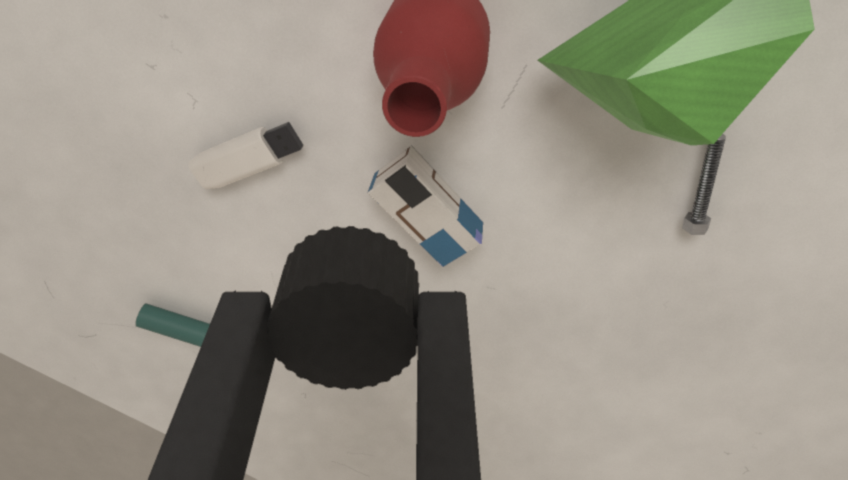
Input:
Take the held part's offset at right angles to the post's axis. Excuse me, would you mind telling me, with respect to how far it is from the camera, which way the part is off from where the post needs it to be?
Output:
Too far from the camera

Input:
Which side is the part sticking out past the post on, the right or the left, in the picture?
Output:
left

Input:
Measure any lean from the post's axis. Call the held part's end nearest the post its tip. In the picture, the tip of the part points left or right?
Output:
left

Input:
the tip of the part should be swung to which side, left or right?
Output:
right

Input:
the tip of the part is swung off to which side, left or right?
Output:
left

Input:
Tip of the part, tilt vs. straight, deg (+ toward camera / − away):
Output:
-2°

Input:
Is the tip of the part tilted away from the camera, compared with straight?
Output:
Yes
